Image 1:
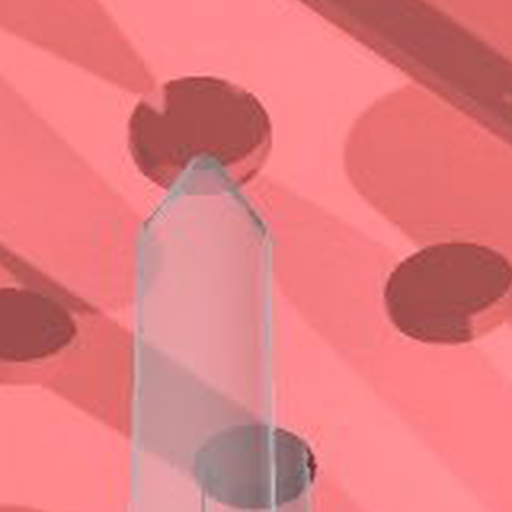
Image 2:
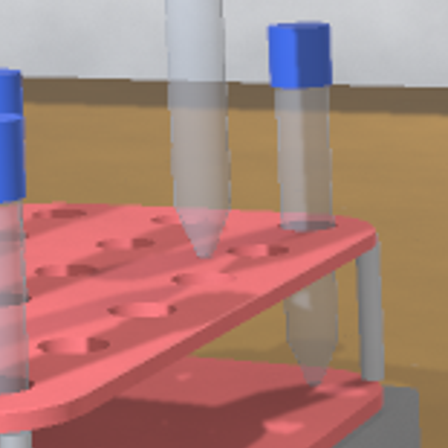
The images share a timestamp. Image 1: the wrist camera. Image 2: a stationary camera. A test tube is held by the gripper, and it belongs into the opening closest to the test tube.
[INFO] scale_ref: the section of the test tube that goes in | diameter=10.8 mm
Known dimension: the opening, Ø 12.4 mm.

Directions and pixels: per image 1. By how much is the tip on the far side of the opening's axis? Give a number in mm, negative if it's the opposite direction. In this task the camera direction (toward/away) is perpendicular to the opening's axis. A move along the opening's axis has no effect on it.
-0.4
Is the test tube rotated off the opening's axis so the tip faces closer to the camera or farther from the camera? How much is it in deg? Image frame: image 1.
0°
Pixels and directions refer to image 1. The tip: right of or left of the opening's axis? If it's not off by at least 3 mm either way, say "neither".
neither
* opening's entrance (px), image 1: (199, 137)
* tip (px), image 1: (204, 168)
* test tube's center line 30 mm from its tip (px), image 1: (202, 430)
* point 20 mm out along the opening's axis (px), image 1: (199, 303)
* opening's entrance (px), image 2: (203, 278)
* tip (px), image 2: (204, 256)
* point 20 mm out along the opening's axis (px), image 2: (198, 174)
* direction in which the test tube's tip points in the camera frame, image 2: [0.05, 1.00, 0.05]
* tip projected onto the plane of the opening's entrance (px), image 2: (206, 279)
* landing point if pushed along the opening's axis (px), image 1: (204, 134)
